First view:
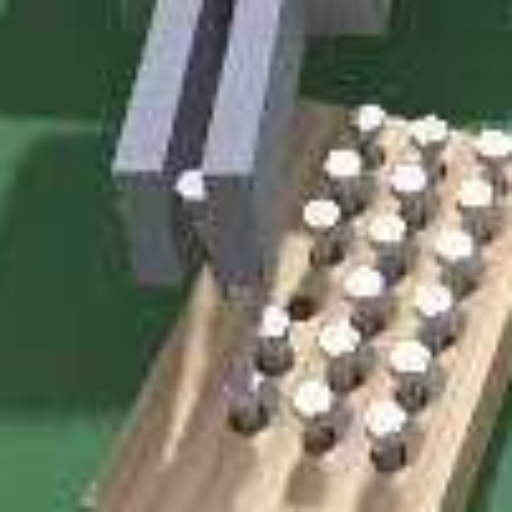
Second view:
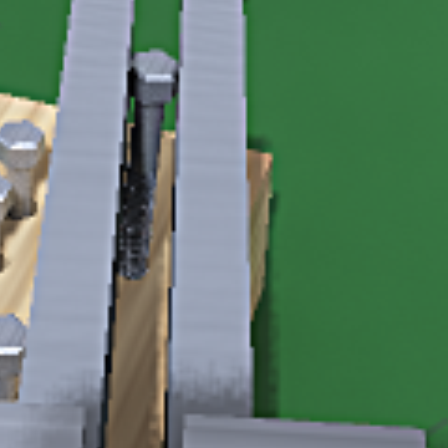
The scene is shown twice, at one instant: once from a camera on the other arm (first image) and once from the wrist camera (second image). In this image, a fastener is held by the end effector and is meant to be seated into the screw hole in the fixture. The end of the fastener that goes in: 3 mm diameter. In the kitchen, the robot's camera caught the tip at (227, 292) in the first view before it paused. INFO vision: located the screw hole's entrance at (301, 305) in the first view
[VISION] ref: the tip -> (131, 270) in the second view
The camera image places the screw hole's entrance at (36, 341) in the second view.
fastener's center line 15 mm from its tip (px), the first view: (205, 221)
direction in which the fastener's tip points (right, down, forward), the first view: [0.10, 0.62, 0.78]
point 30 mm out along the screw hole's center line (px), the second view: (45, 65)
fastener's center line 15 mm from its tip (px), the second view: (146, 132)
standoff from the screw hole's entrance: 6 mm
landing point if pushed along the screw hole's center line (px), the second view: (128, 326)
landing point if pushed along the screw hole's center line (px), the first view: (233, 321)

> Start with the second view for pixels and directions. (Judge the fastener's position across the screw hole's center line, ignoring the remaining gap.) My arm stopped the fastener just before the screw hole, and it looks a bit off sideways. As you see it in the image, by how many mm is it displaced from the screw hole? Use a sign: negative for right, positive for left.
-9 mm

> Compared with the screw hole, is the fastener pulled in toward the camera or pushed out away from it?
Pushed out

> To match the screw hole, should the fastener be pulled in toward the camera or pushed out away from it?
Pulled in

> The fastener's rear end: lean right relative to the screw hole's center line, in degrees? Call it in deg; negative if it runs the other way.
3

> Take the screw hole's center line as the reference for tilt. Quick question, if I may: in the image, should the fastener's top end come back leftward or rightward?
It should come back 3° leftward.

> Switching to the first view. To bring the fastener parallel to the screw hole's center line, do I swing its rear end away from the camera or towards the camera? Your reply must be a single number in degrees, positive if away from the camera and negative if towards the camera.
1
